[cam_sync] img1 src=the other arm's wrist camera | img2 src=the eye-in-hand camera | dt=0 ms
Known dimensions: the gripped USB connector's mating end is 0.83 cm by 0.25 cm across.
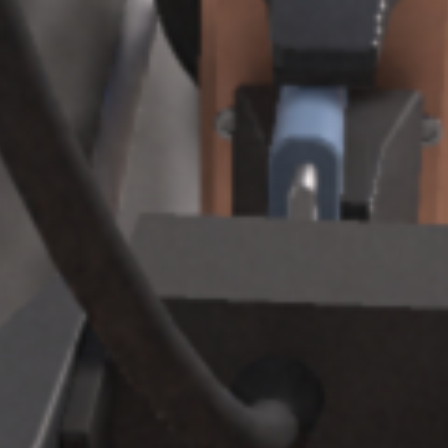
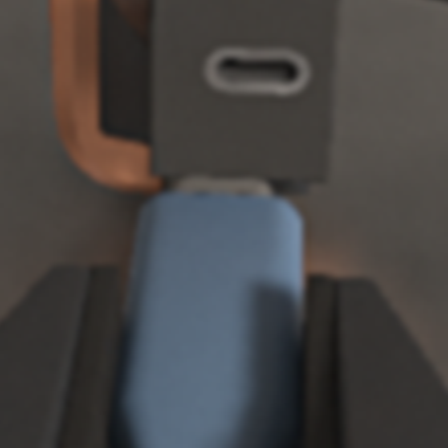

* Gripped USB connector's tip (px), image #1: (301, 224)
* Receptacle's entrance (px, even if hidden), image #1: (288, 303)
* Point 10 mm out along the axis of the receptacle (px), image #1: (293, 258)
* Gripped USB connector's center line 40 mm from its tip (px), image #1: (313, 105)
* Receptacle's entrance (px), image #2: (257, 70)
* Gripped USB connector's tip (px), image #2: (223, 189)
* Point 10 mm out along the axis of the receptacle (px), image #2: (255, 115)
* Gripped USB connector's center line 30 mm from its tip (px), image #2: (207, 387)
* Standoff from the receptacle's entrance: 25.1 mm
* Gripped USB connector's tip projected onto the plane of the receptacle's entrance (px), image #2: (231, 68)
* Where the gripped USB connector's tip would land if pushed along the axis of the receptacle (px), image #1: (289, 330)
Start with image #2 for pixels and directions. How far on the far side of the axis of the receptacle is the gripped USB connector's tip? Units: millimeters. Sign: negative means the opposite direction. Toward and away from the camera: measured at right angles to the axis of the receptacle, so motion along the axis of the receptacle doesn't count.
-0.1
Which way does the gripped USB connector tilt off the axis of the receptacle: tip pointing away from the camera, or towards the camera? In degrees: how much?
0°
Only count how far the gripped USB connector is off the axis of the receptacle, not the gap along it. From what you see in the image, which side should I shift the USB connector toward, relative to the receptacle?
The right
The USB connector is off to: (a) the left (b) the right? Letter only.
a
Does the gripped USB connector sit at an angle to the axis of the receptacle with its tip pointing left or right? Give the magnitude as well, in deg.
0°
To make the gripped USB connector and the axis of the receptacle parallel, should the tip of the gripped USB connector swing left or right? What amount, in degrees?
0°
